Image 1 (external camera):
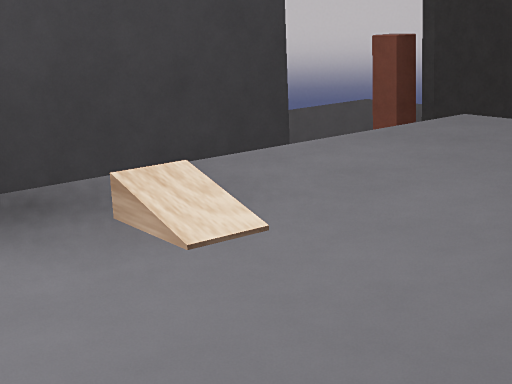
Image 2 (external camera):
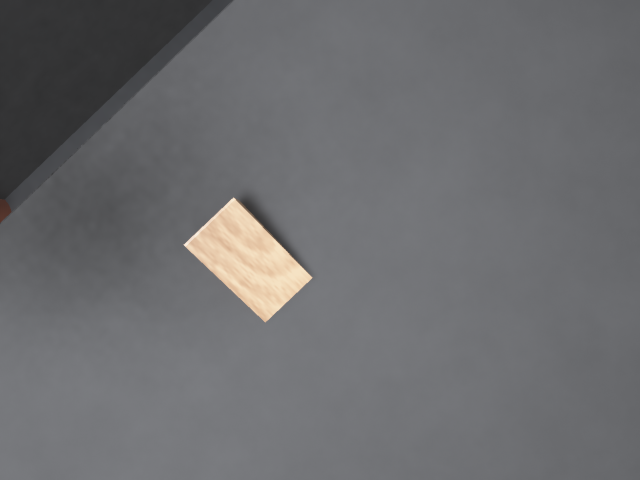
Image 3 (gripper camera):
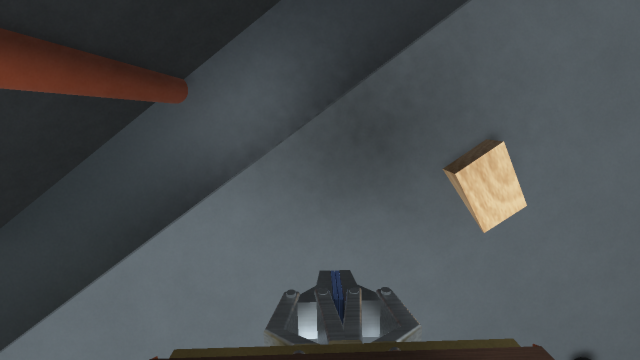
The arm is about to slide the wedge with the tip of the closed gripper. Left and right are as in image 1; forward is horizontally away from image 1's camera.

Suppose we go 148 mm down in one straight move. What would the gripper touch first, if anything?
Nothing
